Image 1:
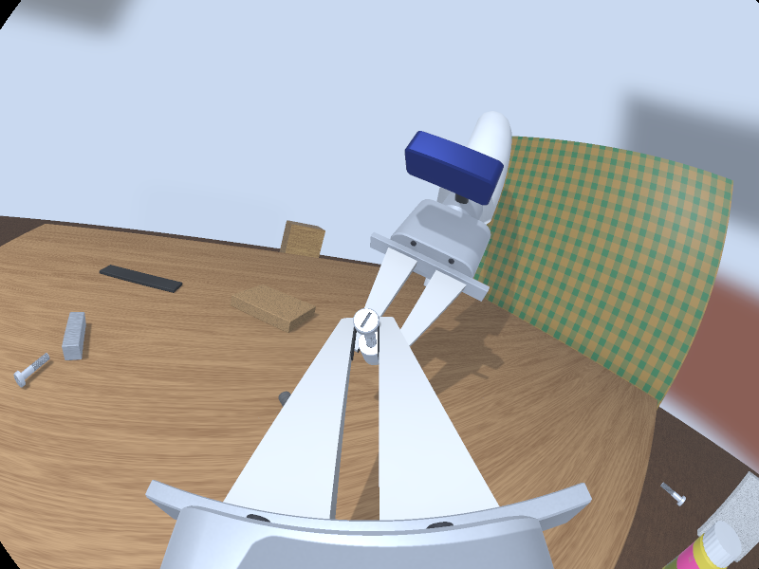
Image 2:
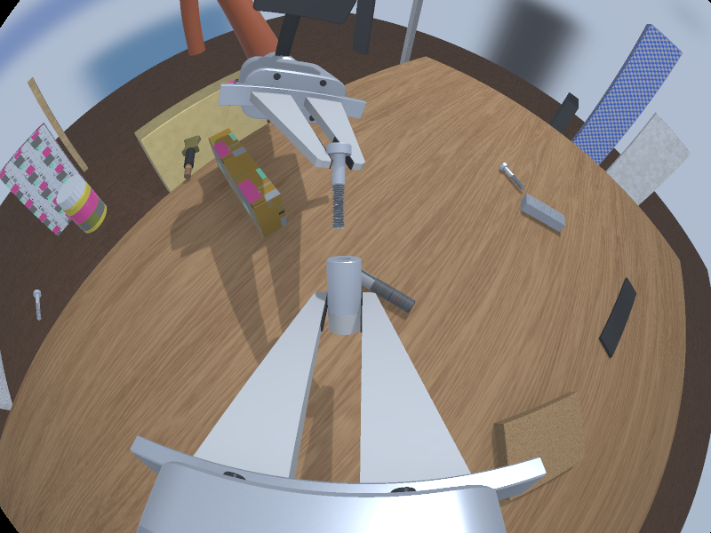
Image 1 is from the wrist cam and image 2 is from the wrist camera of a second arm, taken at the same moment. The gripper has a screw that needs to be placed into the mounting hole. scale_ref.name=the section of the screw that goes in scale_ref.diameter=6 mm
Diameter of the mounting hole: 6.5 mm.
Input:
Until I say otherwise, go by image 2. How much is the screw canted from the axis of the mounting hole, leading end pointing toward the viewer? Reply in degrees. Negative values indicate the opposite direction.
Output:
0
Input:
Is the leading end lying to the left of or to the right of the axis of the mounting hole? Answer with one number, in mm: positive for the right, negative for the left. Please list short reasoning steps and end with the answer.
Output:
Leading end at [338, 228], mounting hole at [343, 258]
Gap along the axis ≈ 13.7 mm
Pushed straight in, it lands at [338, 257]
Its miss has a component of 5.3 px to the left
Scale that way ≈ 2.18 px/mm
Offset = 5.3 / 2.18 = 2.4 mm
Answer: -2.4
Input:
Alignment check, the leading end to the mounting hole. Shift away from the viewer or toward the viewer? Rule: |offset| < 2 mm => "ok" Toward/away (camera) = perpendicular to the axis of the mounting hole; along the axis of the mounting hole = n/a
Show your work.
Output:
Image 2: leading end at [338, 228], mounting hole at [343, 258]
Image 1: leading end at [371, 342], mounting hole at [371, 342]
Let g be the gap along the axis, d the offset away from image 2's camera, and s the offset to the right in image 2
s ≈ -2.4 mm
In image 2 it looks 13.9 mm out along the axis: 0.98 g + 0.19 d = 13.9
In image 1 it looks 0.1 mm out along the axis: 0.25 g - 0.74 d + 0.62 s = 0.1
Solving: g = 13.7 mm, d = 2.5 mm
Answer: Toward
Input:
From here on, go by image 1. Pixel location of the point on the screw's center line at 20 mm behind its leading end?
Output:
[369, 332]
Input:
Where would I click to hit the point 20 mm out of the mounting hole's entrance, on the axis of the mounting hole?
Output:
[368, 333]
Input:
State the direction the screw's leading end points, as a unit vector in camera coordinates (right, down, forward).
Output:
[0.01, 0.43, 0.90]
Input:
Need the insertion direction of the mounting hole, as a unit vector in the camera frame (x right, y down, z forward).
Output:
[0.01, 0.43, 0.90]
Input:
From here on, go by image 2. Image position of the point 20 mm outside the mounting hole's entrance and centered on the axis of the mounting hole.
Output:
[343, 214]
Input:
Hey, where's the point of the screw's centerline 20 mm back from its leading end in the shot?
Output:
[338, 184]
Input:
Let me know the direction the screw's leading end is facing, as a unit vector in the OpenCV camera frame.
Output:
[-0.01, 0.98, 0.22]
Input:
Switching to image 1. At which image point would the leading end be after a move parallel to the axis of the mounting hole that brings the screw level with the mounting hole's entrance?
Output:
[373, 347]
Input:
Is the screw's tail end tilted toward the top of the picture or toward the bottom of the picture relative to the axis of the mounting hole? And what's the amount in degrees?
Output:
0°
